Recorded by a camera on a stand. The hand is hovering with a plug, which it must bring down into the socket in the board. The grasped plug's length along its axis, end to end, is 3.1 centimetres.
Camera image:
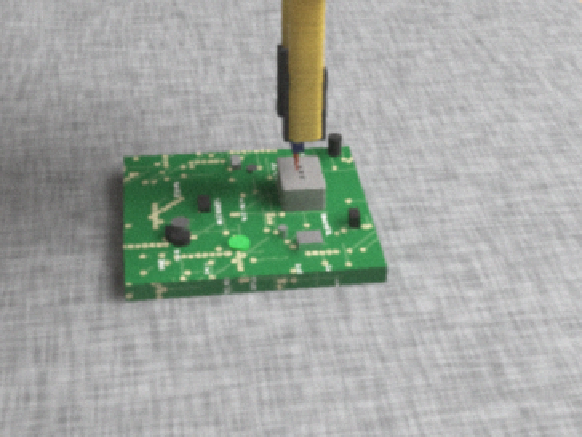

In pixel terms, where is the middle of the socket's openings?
(300, 171)

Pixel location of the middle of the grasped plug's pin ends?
(295, 163)

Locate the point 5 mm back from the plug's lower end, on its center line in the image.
(295, 152)

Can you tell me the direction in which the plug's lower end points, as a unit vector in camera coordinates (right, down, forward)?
[-0.10, 0.81, 0.58]

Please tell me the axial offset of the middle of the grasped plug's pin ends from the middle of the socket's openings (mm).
2.0

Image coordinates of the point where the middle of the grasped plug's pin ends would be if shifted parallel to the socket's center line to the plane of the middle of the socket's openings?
(295, 168)

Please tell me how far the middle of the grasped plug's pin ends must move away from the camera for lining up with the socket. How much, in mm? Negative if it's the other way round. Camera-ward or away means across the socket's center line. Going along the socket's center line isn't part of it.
-2.5

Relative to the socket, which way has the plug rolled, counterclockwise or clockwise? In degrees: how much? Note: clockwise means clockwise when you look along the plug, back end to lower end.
Can't tell exactly from this view: probably between 10° clockwise and 23° counterclockwise. A closer look or another angle would help.

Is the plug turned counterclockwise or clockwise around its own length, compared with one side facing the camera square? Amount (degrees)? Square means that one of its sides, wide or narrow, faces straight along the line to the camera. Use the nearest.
Unclear from this view: somewhere between 1° clockwise and 32° counterclockwise. A closer look or another angle would help.

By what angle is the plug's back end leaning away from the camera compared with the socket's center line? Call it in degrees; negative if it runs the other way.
-6
